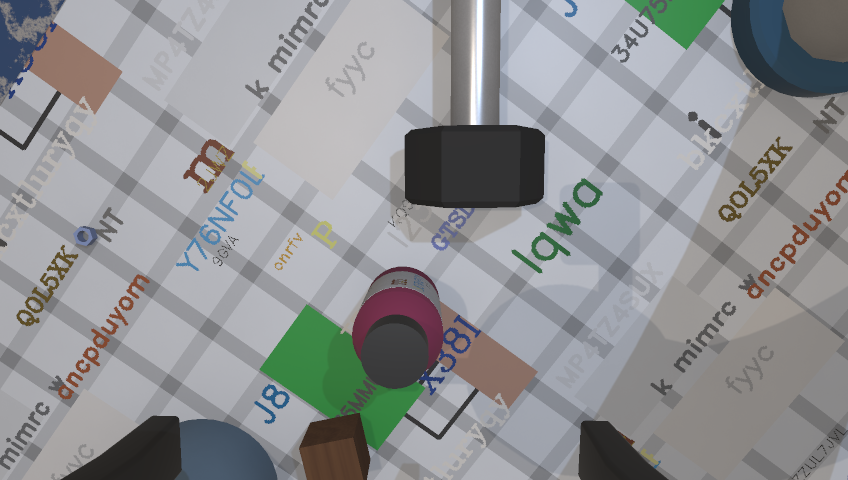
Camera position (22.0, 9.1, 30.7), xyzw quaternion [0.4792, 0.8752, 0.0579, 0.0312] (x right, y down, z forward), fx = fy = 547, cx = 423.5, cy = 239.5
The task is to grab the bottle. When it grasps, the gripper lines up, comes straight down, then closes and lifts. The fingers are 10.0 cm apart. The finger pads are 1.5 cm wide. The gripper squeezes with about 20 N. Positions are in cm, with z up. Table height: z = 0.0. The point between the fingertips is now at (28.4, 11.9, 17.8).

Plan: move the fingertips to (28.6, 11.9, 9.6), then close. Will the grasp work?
No.
